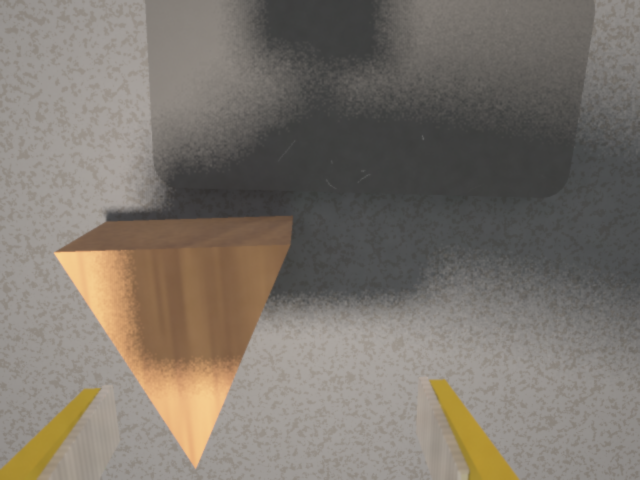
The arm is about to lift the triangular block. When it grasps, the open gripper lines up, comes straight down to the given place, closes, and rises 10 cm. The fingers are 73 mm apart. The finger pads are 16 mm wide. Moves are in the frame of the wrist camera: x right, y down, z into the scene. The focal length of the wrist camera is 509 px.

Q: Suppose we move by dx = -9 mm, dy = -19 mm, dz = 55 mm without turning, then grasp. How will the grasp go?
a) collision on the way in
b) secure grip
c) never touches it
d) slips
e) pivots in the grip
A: a
